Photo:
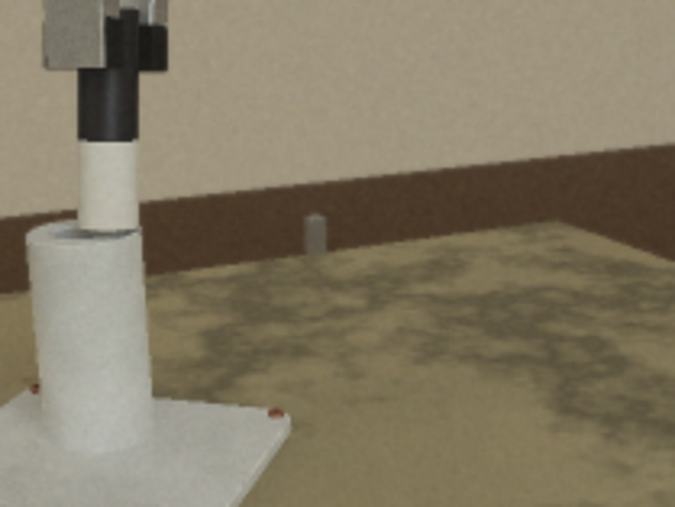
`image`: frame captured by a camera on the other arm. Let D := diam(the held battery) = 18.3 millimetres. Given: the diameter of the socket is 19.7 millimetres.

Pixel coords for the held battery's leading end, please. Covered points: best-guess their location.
(107, 228)
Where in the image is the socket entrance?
(83, 230)
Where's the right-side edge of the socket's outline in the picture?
(115, 228)
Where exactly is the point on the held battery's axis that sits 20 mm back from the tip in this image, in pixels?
(107, 161)
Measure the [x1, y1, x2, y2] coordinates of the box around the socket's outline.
[51, 223, 115, 238]
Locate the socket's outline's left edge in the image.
(50, 233)
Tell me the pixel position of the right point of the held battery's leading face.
(138, 228)
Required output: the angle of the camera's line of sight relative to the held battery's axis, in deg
84
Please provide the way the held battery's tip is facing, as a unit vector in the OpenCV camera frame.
[-0.01, 1.00, 0.08]
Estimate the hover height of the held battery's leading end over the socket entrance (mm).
1.3
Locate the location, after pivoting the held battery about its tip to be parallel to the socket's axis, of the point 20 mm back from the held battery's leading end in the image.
(103, 162)
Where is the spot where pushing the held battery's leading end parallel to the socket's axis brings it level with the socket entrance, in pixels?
(107, 232)
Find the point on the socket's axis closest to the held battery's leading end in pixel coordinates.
(82, 226)
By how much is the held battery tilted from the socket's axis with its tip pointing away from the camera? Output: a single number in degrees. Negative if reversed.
-7
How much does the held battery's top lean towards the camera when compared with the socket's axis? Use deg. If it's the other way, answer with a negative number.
-7
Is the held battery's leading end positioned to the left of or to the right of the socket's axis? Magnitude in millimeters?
7.4 mm right
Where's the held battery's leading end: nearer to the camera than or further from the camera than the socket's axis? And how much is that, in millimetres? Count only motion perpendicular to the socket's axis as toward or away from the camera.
Unclear from this view: probably between 12.0 mm nearer and 6.0 mm further. A closer look or another angle would help.
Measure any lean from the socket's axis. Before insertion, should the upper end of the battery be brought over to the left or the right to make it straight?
left
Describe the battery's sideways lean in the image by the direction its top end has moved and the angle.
Right, 4°
